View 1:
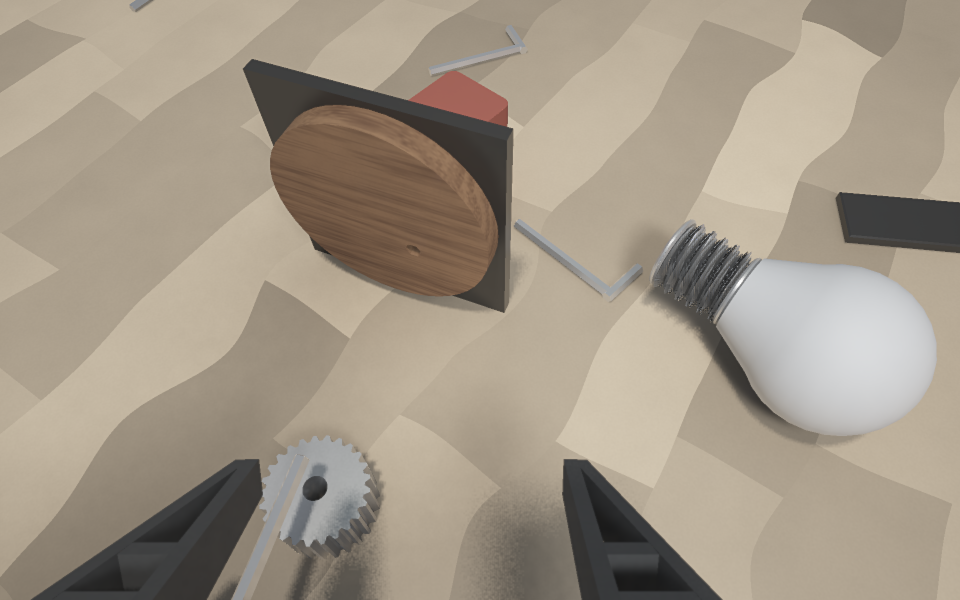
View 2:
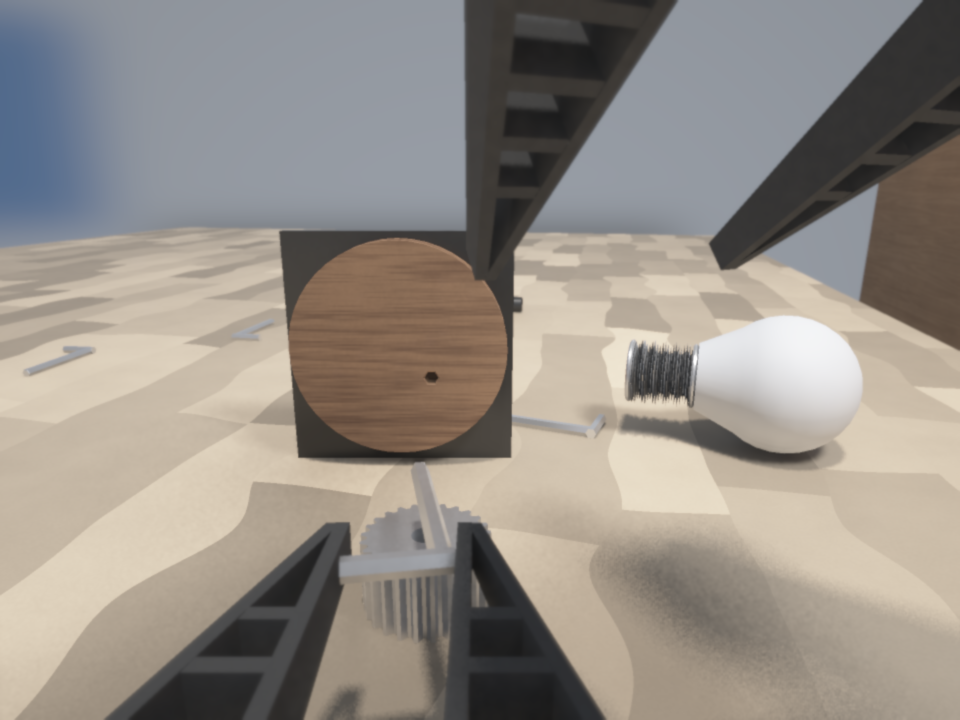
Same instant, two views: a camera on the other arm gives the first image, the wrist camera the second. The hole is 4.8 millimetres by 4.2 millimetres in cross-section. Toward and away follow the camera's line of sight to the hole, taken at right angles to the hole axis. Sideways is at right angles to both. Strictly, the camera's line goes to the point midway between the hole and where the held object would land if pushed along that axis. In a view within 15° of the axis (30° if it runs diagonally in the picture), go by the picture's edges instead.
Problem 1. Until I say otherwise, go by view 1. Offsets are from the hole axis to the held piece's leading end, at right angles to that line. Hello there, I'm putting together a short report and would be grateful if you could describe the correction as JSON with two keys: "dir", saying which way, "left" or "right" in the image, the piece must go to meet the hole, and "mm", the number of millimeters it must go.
{"dir": "left", "mm": 2.2}

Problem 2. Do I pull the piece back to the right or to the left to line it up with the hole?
left

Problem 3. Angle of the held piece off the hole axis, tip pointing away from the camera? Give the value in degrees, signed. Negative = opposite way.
9.9

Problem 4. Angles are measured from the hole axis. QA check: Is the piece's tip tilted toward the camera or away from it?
The tip is tilted 9.9° away from the camera.

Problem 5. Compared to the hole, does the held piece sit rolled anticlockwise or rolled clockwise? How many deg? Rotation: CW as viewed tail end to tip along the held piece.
0.0°

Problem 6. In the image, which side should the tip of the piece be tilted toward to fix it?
Right

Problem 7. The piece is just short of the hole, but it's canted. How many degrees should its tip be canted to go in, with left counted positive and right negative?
-6.4°

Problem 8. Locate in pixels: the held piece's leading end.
(302, 457)

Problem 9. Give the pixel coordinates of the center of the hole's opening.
(413, 250)

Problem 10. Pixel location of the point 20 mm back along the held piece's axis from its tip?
(270, 531)

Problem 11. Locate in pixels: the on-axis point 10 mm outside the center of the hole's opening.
(399, 274)

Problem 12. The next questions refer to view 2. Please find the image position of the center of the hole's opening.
(431, 378)

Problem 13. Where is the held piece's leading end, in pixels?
(419, 469)

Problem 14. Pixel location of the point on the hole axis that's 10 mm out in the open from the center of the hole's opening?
(429, 387)

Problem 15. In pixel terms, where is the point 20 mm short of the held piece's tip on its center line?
(427, 500)

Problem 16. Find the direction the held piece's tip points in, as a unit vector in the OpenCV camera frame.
[-0.17, -0.16, 0.97]

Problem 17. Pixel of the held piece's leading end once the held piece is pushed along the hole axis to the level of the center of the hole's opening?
(438, 378)

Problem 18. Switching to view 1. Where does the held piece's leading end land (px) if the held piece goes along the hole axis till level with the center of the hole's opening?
(420, 252)

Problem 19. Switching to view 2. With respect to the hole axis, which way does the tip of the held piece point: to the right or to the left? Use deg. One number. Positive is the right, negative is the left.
-8.1

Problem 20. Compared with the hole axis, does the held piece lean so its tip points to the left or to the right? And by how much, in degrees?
8.1° left
